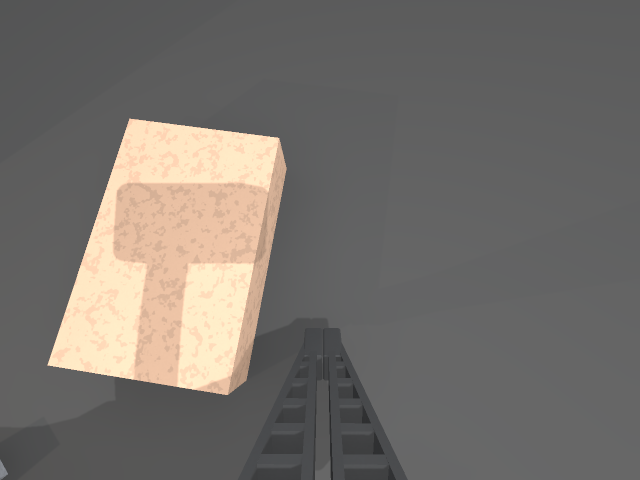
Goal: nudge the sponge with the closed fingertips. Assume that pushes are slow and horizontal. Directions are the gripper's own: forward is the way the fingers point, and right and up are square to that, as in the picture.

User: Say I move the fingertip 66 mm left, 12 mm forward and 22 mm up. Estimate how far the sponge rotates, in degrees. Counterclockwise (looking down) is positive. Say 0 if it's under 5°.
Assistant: -23
